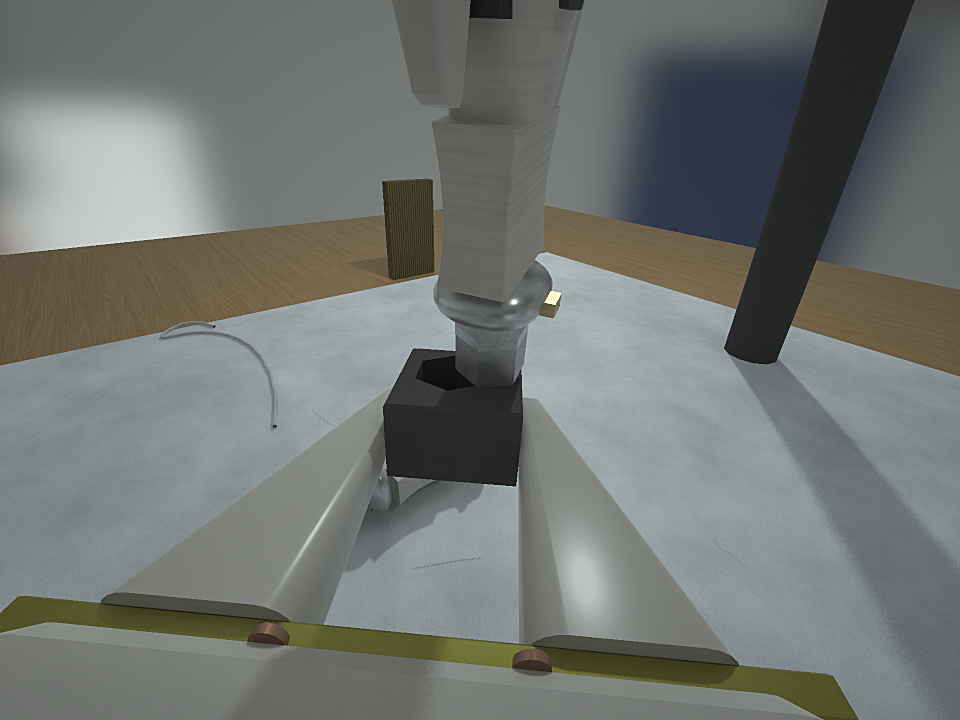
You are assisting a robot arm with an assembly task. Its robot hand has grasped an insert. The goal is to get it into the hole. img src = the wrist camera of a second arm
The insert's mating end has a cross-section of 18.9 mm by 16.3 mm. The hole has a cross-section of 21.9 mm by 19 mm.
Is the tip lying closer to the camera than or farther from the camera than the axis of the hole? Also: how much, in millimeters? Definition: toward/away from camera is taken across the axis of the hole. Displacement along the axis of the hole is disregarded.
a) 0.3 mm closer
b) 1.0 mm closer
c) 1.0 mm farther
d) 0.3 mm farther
b

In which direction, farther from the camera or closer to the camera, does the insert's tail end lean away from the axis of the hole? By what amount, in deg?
Closer, 12 degrees

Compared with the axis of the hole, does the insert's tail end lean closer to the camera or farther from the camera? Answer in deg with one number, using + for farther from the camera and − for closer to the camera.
-12

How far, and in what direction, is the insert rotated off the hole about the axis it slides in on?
17 degrees clockwise

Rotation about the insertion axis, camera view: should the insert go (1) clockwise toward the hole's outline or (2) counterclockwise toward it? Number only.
2

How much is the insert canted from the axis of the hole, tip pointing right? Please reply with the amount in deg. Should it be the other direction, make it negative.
+1
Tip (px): (490, 368)
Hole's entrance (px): (452, 371)
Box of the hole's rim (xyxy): [415, 355, 487, 389]
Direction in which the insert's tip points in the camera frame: [-0.03, 0.79, 0.61]
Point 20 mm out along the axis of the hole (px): (454, 302)
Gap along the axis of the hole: 1.9 mm
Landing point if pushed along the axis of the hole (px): (489, 374)
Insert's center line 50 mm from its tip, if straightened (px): (501, 168)
